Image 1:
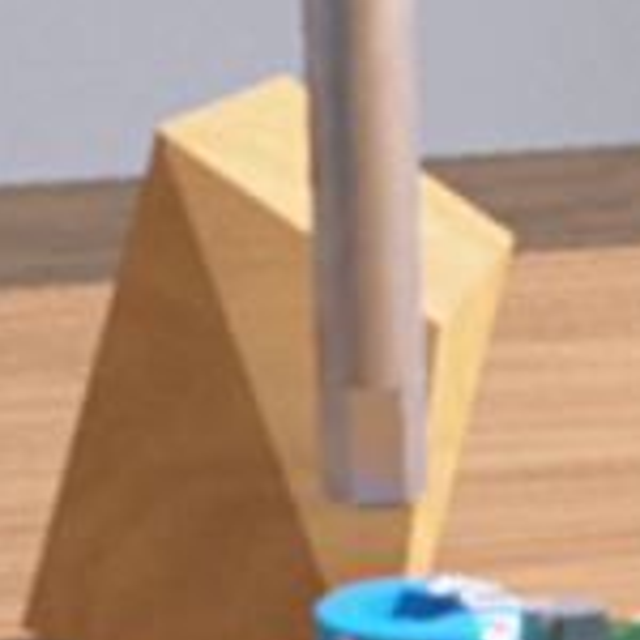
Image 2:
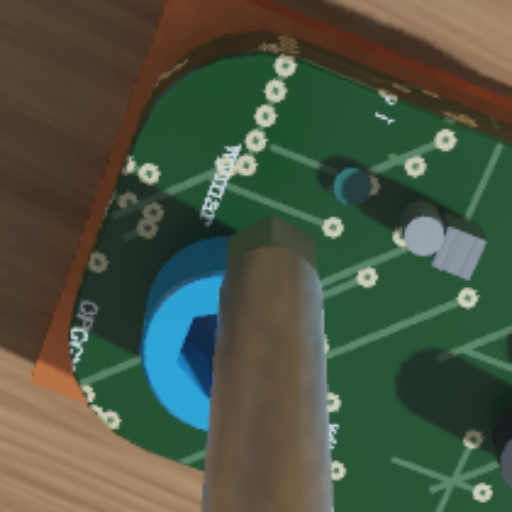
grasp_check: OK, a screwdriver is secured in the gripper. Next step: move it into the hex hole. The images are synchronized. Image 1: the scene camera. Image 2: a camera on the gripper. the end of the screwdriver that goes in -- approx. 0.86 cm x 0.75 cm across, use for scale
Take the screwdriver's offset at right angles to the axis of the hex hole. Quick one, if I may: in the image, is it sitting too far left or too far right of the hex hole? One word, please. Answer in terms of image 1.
left
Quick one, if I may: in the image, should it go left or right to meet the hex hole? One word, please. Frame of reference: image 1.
right
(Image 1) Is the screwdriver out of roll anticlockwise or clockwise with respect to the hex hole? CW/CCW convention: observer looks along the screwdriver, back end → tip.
anticlockwise
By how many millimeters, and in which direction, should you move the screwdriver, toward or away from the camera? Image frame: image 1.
11.3 mm toward the camera
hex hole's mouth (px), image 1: (415, 605)
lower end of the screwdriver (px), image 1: (375, 495)
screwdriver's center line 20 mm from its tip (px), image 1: (366, 251)
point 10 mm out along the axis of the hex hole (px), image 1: (410, 481)
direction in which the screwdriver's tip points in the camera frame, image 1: [0.00, 0.94, 0.33]
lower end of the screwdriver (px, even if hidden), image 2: (271, 259)
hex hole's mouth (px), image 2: (225, 354)
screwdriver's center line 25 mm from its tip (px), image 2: (269, 362)
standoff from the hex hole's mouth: 5.8 mm
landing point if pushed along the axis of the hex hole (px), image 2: (271, 240)
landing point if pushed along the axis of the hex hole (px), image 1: (378, 565)
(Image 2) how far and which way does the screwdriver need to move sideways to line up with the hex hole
4.0 mm left
